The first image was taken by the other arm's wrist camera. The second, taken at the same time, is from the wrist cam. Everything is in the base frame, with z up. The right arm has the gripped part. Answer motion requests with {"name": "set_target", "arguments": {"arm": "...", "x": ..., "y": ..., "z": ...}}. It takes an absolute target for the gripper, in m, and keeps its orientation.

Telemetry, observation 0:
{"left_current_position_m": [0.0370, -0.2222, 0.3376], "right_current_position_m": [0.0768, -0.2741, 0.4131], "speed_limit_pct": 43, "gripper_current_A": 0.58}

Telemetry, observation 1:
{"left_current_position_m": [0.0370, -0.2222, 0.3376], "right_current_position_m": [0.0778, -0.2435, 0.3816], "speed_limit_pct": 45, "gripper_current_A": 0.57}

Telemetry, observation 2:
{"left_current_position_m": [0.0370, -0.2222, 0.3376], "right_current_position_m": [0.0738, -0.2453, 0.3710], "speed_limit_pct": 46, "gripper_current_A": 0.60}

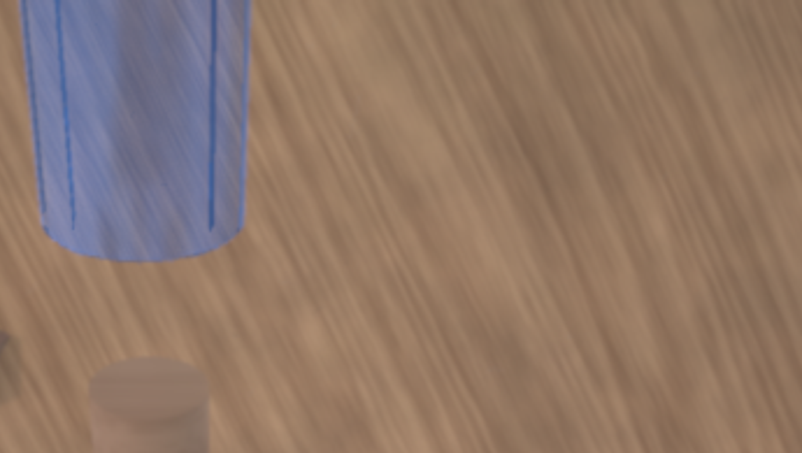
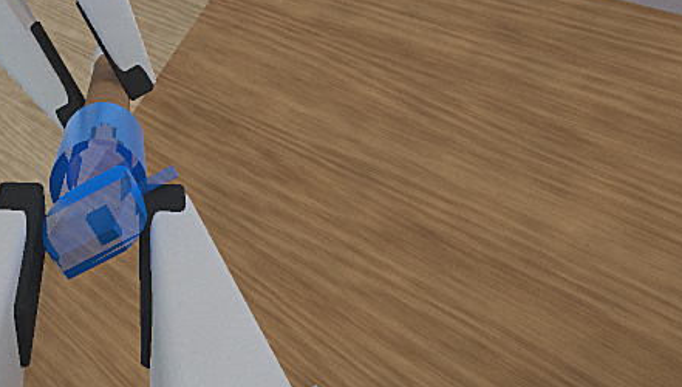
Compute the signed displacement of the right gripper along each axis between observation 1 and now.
[-0.0040, -0.0018, -0.0106]
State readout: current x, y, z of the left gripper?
[0.0370, -0.2222, 0.3376]
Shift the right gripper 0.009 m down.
{"name": "set_target", "arguments": {"arm": "right", "x": 0.0738, "y": -0.2453, "z": 0.3620}}
